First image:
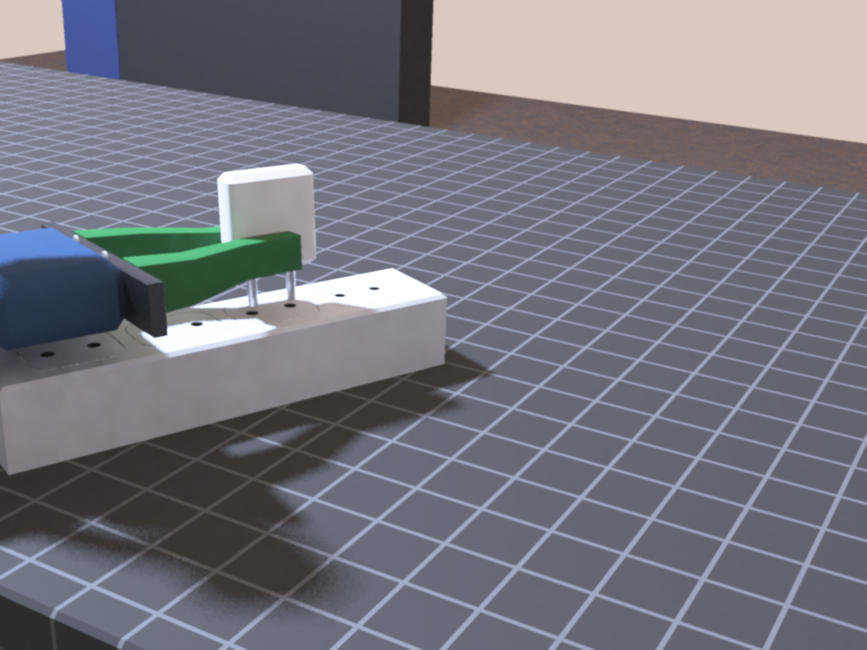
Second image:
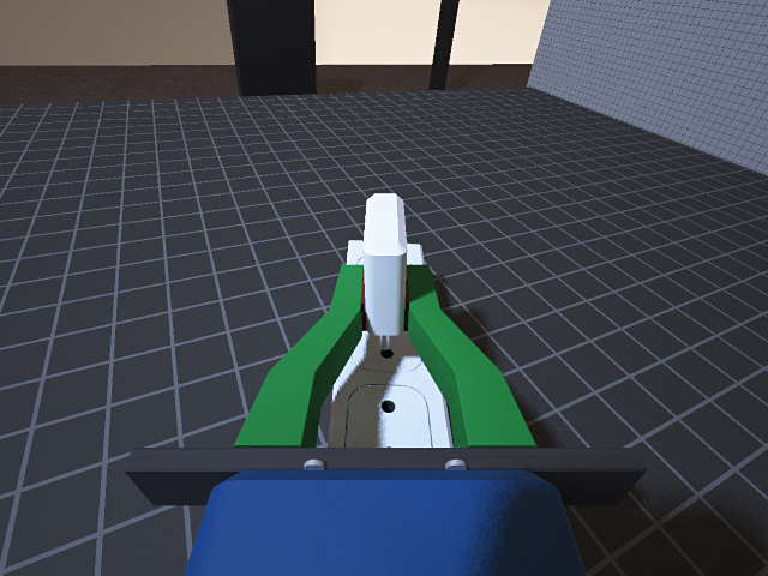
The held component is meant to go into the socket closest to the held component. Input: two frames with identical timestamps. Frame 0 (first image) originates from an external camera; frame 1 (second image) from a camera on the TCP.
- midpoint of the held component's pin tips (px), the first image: (272, 302)
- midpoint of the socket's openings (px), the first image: (271, 309)
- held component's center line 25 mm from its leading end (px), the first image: (269, 248)
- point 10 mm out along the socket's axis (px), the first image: (270, 288)
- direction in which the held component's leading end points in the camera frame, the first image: [0.01, 0.95, 0.30]
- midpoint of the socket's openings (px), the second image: (386, 337)
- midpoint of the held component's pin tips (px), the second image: (385, 331)
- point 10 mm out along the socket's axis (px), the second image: (388, 321)
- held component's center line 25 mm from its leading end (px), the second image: (385, 289)
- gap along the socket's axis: 3 mm
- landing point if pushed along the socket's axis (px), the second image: (384, 335)
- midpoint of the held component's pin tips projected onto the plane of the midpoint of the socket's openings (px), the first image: (272, 308)
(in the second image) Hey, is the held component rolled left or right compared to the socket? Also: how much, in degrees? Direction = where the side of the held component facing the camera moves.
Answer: 1 degree left
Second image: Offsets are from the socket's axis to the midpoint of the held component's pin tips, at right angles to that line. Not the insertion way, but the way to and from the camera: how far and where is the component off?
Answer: 1 mm too far from the camera
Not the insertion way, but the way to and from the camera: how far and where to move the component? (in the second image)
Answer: 1 mm closer to the camera
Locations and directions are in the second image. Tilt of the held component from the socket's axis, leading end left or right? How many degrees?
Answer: 5 degrees right
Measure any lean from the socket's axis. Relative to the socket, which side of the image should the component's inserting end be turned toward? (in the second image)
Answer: Left
